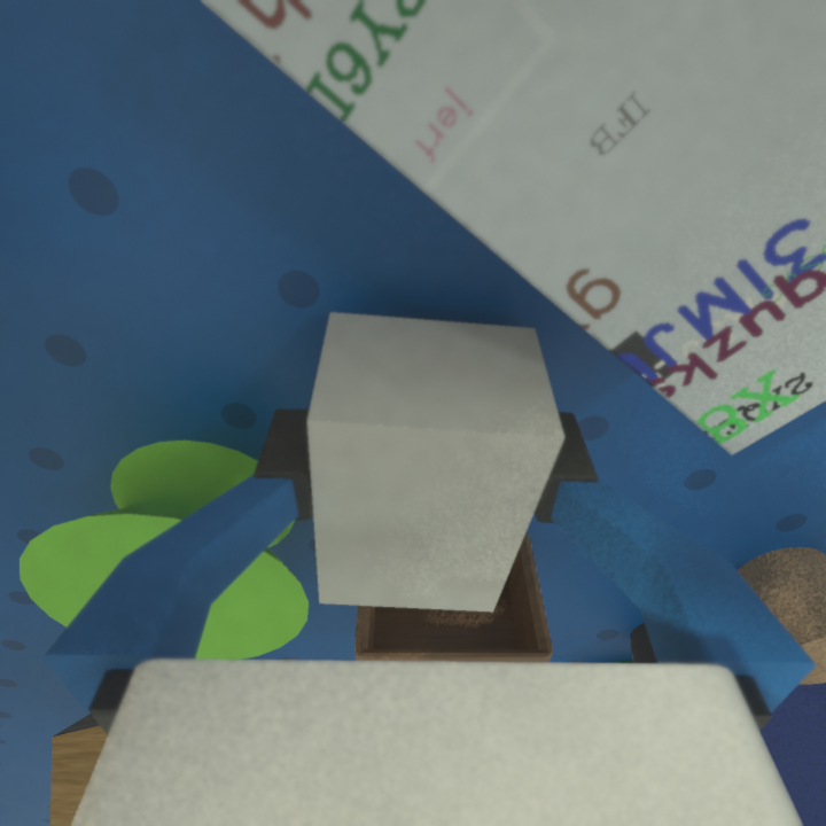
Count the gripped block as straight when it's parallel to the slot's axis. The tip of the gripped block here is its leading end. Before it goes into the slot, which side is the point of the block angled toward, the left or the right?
It's angled toward the left.

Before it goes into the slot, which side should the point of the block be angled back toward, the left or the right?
It should be angled back toward the right.

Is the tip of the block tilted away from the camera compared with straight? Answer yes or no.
yes

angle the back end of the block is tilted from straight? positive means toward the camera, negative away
+3°

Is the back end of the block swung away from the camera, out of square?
No

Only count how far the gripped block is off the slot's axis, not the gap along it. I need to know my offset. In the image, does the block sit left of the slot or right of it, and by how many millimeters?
Left of it, 12.6 mm

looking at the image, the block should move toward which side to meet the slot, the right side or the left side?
the right side

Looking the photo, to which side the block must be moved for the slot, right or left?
Right
